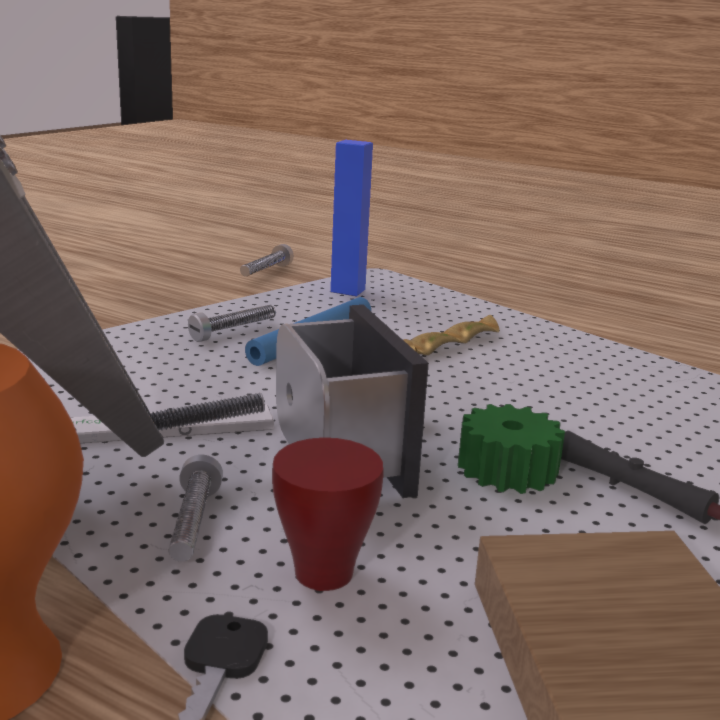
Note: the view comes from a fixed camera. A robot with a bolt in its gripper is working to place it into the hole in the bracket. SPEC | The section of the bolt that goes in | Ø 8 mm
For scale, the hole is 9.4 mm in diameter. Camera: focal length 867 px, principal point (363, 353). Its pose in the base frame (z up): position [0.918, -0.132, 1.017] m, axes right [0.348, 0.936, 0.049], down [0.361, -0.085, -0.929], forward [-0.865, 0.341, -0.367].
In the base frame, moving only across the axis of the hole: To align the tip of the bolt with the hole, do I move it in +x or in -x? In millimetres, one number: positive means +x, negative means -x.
-4.6

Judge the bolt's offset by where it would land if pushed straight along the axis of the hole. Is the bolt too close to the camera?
Yes.

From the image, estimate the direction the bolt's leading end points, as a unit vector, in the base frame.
[-0.03, 1.00, 0.06]

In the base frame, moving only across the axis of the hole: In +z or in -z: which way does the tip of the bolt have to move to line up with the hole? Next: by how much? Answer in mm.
-z, 0.1 mm

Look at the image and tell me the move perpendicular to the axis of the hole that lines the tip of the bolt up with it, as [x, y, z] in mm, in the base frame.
[-4.6, 0.0, -0.1]

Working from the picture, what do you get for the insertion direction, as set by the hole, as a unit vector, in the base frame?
[0.00, 1.00, 0.00]
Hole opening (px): (289, 394)
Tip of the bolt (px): (262, 402)
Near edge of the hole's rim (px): (292, 394)
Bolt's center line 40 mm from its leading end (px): (157, 421)
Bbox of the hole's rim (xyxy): [286, 382, 292, 406]
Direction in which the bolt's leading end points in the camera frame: [0.93, -0.16, 0.34]
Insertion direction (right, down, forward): [0.94, -0.09, 0.34]
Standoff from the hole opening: 12.1 mm
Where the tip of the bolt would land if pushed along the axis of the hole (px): (292, 399)
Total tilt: 4 deg
